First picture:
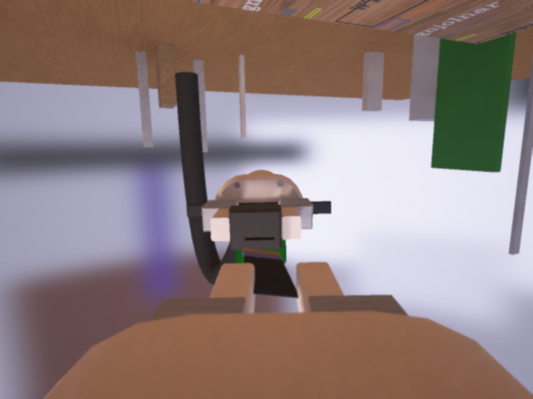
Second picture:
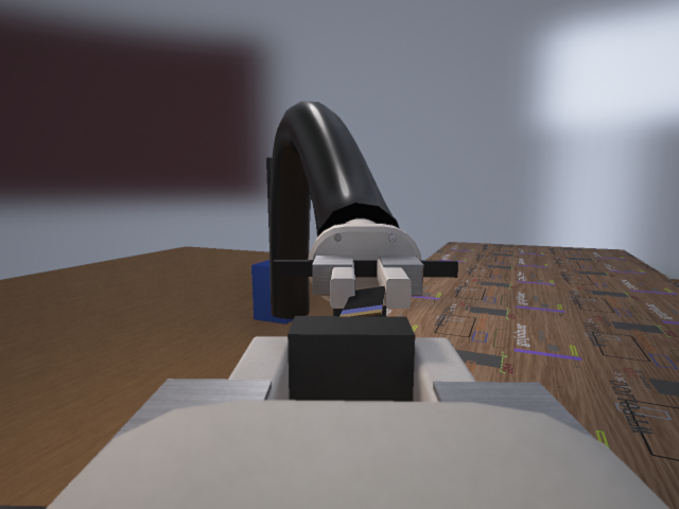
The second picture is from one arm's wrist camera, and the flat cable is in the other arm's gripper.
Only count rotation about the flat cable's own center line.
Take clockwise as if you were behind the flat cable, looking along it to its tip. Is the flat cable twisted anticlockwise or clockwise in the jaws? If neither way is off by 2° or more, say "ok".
clockwise

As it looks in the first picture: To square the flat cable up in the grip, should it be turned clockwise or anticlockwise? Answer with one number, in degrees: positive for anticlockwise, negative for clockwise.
11

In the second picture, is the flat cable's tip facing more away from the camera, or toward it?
toward

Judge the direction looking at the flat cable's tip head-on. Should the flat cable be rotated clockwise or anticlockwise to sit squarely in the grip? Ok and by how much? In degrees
clockwise, 11°

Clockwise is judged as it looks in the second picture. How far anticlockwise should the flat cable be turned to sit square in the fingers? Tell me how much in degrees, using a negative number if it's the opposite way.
-11
